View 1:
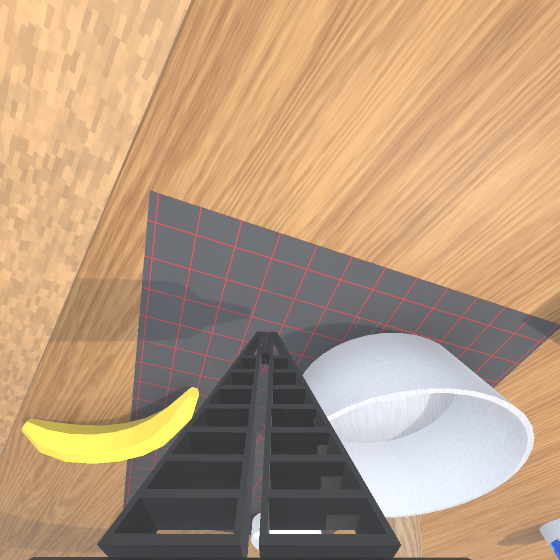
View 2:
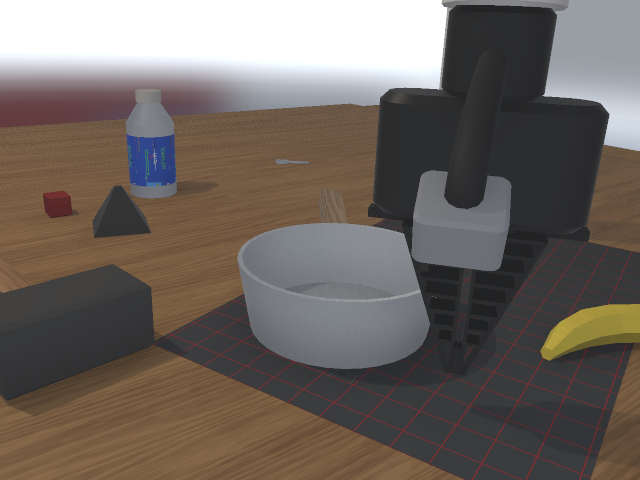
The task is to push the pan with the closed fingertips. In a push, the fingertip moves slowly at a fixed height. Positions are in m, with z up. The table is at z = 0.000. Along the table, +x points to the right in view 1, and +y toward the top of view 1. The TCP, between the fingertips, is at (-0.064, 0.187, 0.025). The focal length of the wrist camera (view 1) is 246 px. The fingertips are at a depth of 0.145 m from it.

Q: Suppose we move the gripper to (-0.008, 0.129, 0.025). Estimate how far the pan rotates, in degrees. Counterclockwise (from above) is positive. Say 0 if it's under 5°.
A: 0

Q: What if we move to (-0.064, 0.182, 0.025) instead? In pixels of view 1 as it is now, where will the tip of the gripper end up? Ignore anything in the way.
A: (267, 344)

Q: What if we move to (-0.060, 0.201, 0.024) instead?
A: (272, 316)

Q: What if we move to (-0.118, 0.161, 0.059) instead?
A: (161, 420)

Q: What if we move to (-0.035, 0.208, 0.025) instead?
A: (318, 306)
